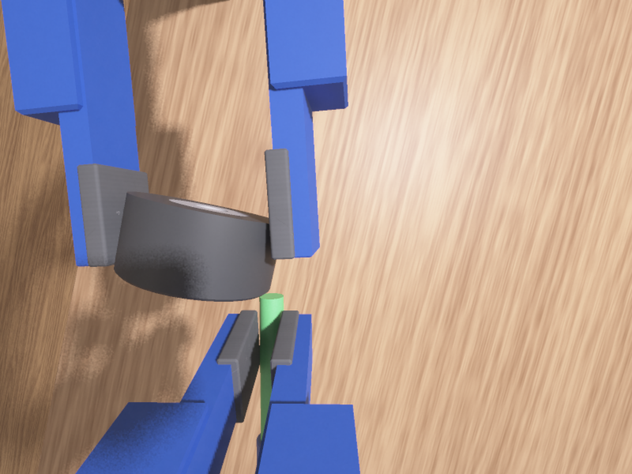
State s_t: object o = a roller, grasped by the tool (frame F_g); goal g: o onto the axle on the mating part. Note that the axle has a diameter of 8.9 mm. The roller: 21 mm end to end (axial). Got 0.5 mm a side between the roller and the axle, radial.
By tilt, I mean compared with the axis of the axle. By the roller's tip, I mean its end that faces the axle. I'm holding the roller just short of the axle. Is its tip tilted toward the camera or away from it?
Away from the camera.
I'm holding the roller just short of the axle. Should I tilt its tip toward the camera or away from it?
Toward the camera.
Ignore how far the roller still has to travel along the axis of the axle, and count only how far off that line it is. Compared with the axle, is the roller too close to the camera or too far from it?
Too close
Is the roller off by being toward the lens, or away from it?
Toward the lens, 15.6 mm.
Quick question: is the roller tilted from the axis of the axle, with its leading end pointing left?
Yes
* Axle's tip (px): (271, 296)
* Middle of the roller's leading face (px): (197, 277)
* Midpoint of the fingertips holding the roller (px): (205, 257)
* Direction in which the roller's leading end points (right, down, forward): [-0.22, 0.97, 0.08]
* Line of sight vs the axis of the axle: 75°
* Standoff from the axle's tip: 11.3 mm
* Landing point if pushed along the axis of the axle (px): (198, 313)
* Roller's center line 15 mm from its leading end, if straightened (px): (196, 227)
